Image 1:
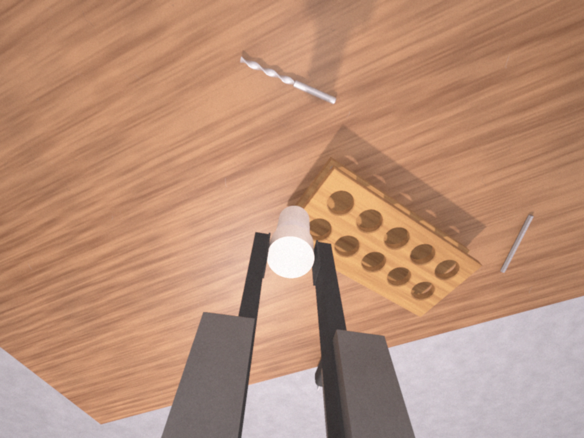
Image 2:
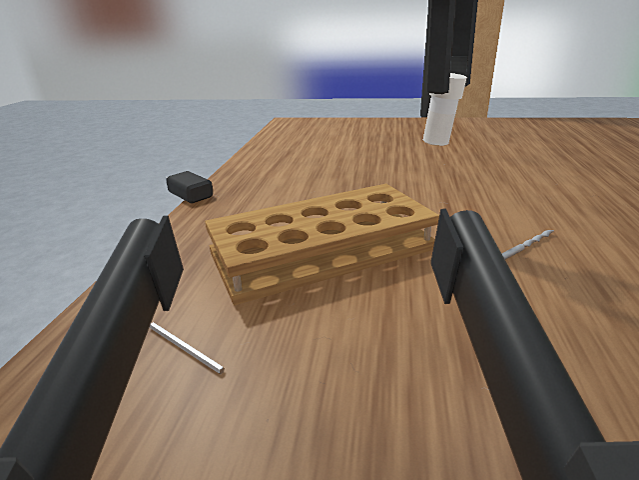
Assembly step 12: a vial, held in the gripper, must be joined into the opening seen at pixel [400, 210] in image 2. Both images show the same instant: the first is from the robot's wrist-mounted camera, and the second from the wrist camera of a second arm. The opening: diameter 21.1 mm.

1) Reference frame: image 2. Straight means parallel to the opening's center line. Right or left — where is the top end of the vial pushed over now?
It is pushed over to the right.

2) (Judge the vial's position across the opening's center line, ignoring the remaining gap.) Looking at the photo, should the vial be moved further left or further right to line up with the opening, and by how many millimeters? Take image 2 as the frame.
Further left, 22 mm

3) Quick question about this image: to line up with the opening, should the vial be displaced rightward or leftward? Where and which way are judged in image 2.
It should be displaced leftward.

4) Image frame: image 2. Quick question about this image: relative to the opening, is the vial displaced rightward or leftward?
It's displaced rightward.

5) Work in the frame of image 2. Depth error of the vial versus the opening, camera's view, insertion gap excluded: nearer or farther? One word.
farther

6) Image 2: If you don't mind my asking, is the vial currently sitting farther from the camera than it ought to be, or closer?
farther
